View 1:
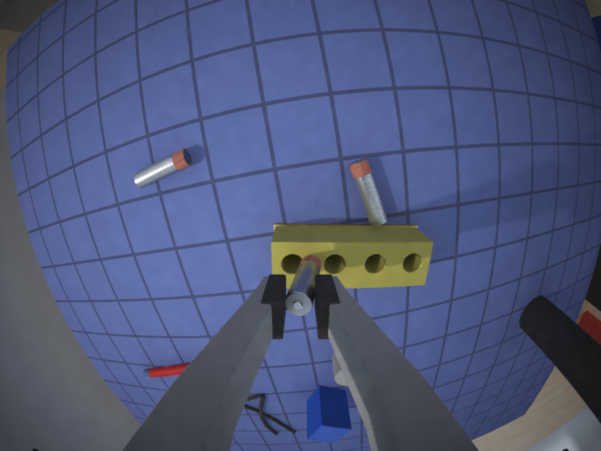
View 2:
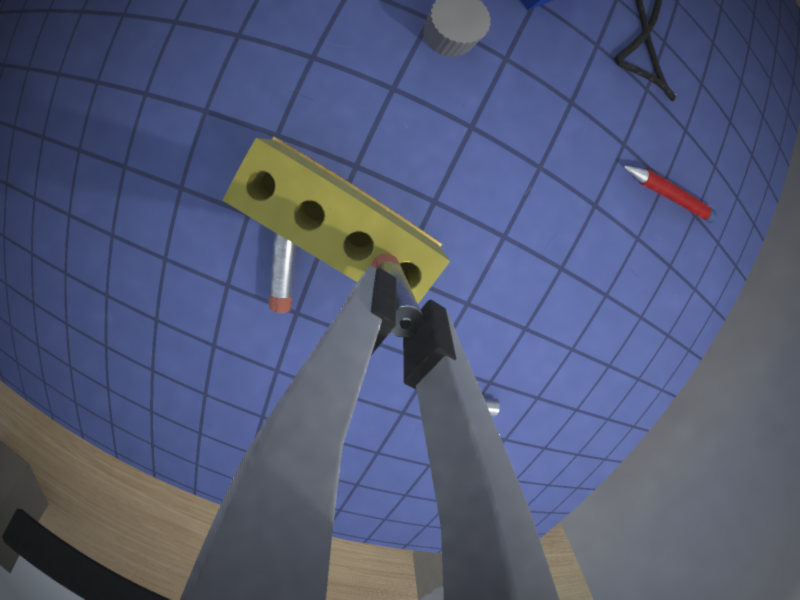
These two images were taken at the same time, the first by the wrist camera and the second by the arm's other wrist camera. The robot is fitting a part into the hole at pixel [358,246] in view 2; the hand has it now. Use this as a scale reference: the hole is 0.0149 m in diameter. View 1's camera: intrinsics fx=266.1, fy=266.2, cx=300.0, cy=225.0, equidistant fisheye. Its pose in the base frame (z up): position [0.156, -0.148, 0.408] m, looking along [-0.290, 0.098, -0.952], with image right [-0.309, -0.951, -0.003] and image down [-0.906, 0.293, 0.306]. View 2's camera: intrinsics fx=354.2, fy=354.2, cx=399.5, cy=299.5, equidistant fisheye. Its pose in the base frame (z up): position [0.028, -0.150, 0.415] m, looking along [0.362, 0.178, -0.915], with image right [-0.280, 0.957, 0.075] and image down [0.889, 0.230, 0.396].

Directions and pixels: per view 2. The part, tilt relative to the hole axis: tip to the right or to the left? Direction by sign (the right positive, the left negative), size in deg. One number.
-7
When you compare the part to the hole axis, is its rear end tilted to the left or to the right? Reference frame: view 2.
Right
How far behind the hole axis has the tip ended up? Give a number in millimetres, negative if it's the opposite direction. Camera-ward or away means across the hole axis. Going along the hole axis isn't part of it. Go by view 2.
9.7
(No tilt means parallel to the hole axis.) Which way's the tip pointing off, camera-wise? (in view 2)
Toward the camera.
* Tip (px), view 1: [311, 264]
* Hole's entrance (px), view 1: [334, 264]
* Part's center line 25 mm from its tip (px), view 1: [305, 281]
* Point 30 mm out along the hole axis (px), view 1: [340, 287]
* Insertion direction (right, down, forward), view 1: [0.00, -0.31, 0.95]
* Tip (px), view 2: [385, 266]
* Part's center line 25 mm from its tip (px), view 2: [393, 290]
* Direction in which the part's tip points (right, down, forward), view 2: [-0.19, -0.50, 0.85]
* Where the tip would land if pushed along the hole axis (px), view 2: [384, 265]
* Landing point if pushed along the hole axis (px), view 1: [310, 263]
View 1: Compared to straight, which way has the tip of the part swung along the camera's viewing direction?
Away from the camera
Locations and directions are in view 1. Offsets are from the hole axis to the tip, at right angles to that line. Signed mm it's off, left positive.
15.8 mm
